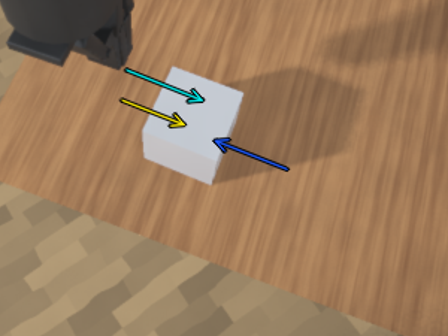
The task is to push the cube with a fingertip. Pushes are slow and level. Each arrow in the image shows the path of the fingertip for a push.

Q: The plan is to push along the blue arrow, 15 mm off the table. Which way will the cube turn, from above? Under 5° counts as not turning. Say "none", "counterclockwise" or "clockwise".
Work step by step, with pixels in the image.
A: The push goes from (287, 169) to (215, 140).
In the image, it goes mostly left.
The center of mass is at (192, 126). Projected to the push's height, it's at (191, 131).
The push's line passes through the center of mass.
Pushing left, through the center of mass, slides it with almost no turn.
Answer: none
